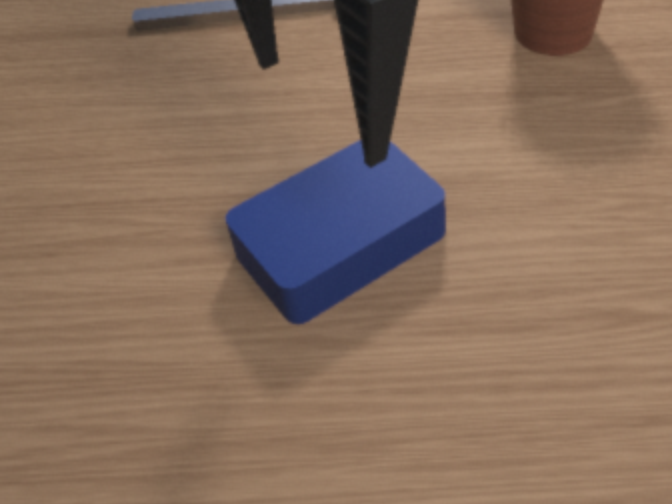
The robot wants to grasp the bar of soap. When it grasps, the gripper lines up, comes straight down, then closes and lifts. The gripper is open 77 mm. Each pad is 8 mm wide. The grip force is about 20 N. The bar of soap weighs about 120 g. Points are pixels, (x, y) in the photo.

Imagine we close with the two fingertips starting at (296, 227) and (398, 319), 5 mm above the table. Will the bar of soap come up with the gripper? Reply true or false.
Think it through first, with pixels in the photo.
Way in: a finger hits the bar of soap at (296, 192).
Answer: false
